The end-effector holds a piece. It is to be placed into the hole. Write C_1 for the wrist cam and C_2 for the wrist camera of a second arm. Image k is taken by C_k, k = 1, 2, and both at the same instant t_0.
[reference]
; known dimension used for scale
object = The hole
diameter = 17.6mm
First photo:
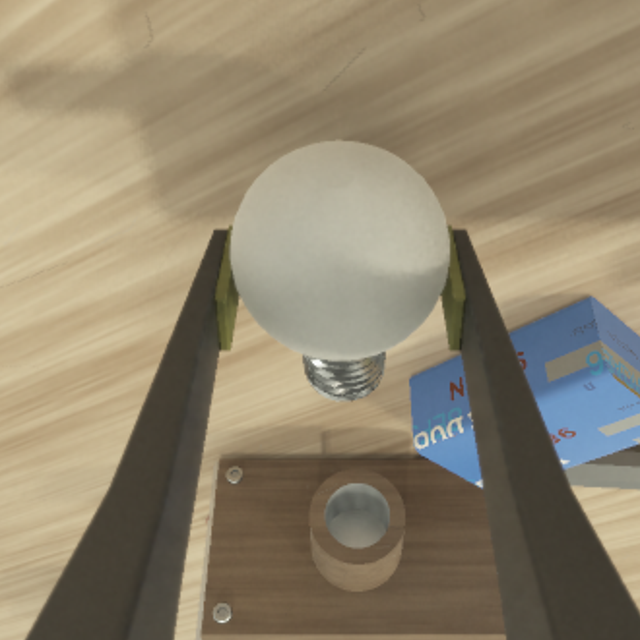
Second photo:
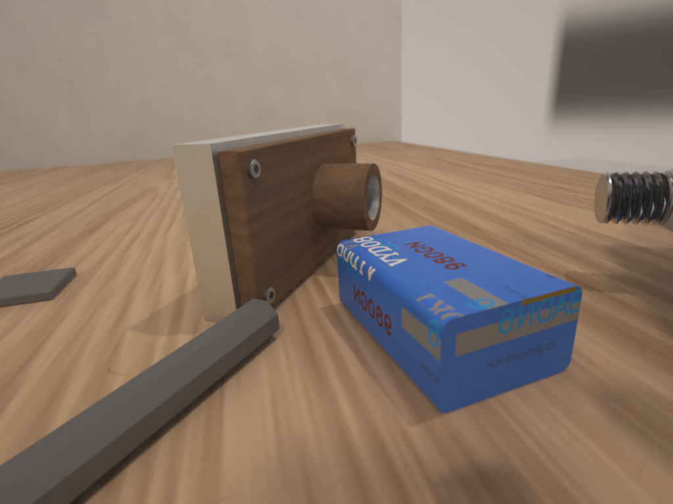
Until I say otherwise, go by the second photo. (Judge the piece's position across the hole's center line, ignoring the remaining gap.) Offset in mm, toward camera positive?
-3.5 mm
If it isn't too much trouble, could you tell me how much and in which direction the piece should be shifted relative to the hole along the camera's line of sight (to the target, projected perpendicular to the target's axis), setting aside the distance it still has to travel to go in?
3.5 mm toward the camera
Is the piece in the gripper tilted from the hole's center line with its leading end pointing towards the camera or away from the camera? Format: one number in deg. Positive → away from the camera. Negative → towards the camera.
-1
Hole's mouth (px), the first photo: (357, 514)
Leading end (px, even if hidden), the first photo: (344, 366)
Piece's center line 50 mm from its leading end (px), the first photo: (338, 207)
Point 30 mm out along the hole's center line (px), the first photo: (359, 464)
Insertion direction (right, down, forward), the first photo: [0.00, 0.70, 0.72]
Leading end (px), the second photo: (600, 198)
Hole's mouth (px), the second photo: (373, 197)
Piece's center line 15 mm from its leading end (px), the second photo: (656, 198)
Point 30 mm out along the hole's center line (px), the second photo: (453, 199)
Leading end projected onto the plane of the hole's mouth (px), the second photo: (376, 193)
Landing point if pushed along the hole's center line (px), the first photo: (343, 517)
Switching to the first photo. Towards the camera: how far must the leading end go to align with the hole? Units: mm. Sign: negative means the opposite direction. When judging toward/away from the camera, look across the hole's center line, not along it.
-0.9
